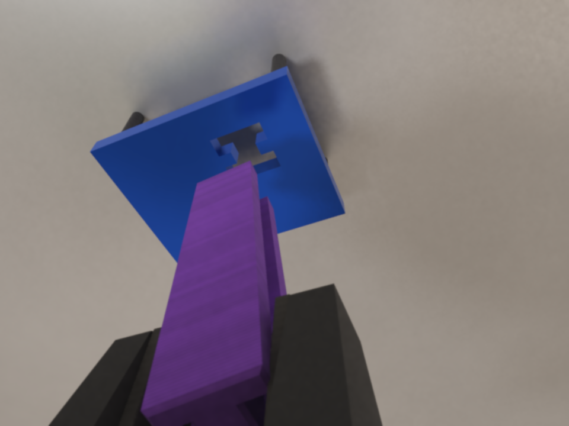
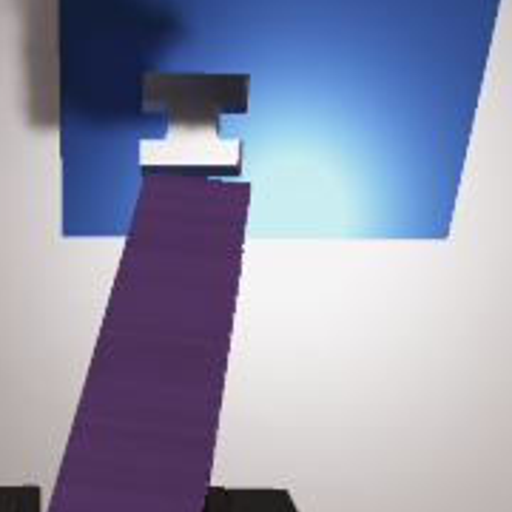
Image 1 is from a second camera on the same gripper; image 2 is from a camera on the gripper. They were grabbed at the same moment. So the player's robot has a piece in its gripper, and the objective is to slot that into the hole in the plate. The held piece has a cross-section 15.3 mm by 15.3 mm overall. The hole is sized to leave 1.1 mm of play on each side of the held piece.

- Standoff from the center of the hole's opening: 30 mm
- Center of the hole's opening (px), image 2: [193, 127]
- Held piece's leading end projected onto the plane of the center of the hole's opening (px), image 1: [245, 140]
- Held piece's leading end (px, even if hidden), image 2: [195, 221]
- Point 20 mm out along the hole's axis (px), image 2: [204, 168]
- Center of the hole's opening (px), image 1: [246, 153]
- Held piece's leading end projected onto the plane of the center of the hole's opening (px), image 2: [181, 154]
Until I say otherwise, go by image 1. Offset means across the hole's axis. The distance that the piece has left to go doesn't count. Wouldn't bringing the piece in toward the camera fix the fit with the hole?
No
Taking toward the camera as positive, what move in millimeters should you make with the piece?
-5 mm
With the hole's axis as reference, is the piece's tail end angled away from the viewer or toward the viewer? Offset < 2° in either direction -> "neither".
Toward
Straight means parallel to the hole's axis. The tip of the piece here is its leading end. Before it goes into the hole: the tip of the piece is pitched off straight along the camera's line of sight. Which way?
Away from the lens
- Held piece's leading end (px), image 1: [236, 195]
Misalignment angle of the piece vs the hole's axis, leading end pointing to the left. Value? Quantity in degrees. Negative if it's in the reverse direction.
3
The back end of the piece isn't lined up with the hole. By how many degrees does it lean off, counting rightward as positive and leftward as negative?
+3°
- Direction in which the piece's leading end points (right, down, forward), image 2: [0.17, -0.72, 0.67]
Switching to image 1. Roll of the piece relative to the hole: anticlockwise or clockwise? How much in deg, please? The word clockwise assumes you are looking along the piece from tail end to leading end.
0°
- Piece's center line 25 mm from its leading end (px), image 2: [173, 326]
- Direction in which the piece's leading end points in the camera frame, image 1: [-0.09, -0.41, 0.91]
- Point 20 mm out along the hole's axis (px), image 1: [240, 189]
